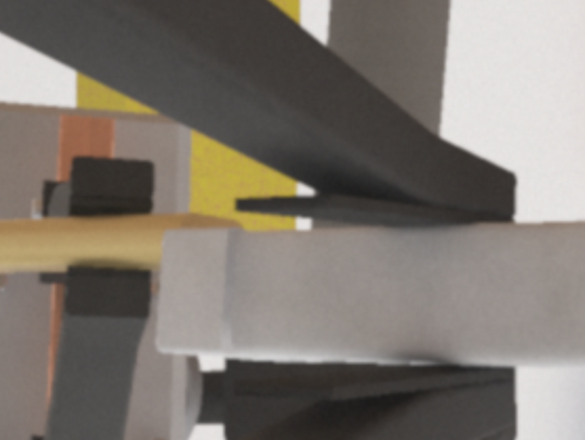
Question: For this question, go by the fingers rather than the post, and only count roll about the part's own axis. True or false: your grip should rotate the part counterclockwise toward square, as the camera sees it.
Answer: True
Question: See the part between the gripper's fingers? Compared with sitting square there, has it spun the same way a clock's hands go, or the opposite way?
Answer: It has spun the same way as a clock's hands, by 5°.
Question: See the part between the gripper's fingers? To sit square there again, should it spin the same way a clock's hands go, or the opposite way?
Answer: It should spin the opposite way to a clock's hands, by 5°.
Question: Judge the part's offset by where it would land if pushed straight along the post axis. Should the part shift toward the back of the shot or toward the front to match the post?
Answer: Toward the back
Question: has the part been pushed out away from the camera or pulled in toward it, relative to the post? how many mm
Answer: pulled in toward the camera, 0.6 mm
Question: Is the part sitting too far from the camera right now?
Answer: No
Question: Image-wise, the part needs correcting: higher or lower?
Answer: Higher
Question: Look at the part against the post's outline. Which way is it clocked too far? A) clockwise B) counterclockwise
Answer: A
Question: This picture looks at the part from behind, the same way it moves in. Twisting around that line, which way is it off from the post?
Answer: Clockwise.
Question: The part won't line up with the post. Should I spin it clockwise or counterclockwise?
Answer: Spin it 2° counterclockwise.
